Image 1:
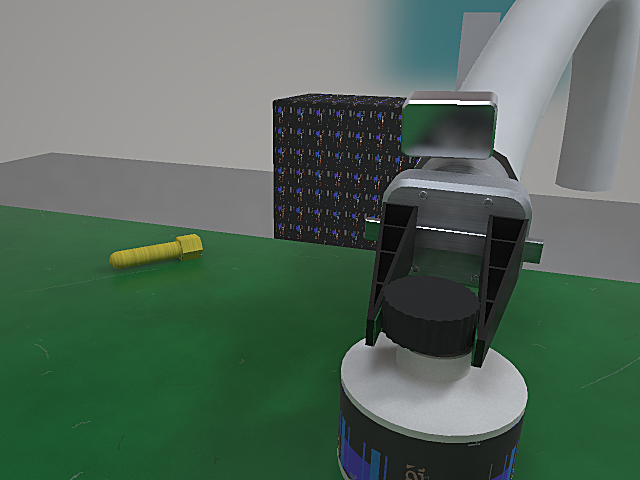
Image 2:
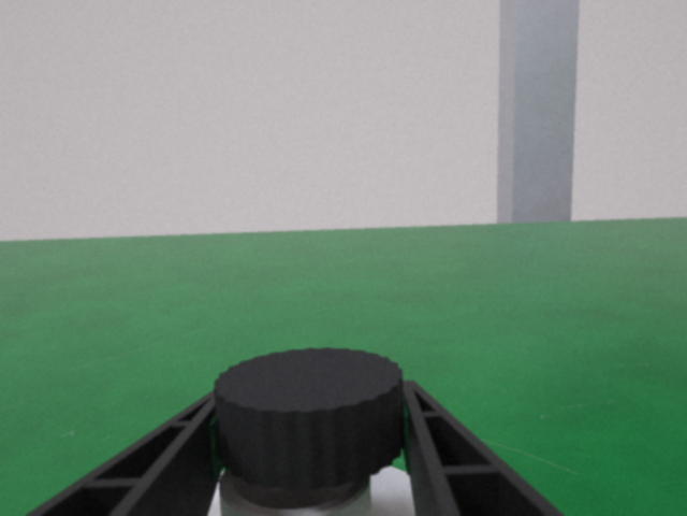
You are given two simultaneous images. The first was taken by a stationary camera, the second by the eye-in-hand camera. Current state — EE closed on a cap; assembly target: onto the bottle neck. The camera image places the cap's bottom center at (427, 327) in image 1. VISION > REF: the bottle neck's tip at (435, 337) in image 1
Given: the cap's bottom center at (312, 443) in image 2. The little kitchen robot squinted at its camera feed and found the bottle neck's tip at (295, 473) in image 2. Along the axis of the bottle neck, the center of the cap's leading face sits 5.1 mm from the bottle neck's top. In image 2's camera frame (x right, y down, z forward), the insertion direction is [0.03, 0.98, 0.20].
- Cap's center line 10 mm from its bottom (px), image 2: (309, 394)
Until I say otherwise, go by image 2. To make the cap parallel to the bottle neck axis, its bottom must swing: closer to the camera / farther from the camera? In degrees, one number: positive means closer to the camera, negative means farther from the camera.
-3
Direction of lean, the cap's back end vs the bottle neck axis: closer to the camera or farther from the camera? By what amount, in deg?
Farther, 3°
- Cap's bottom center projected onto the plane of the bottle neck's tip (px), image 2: (313, 466)
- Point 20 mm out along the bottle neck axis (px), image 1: (440, 292)
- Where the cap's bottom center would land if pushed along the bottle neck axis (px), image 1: (425, 339)
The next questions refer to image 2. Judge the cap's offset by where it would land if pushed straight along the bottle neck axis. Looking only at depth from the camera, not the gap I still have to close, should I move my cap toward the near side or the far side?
Toward the near side.
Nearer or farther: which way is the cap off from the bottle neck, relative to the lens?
Farther
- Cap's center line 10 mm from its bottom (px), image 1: (429, 305)
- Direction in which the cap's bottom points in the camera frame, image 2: [0.05, 0.99, 0.15]
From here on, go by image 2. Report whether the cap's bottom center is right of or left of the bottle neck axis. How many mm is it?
Right, 4 mm
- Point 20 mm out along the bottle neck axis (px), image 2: (290, 376)
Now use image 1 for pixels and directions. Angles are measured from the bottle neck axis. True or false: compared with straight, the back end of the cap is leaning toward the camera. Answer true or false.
true
